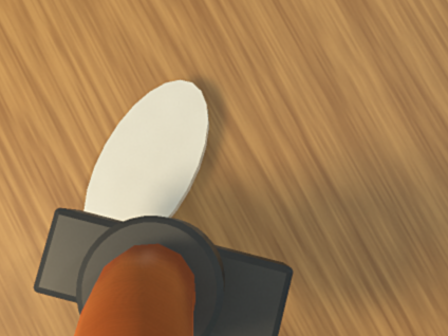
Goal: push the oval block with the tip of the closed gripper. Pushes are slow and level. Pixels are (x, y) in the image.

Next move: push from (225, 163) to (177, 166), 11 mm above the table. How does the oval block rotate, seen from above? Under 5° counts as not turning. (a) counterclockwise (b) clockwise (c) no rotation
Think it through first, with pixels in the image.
In the image, it goes mostly left.
The center of mass is at (148, 167).
The push's line passes through the center of mass.
Pushing left, through the center of mass, slides it with almost no turn.
Answer: c
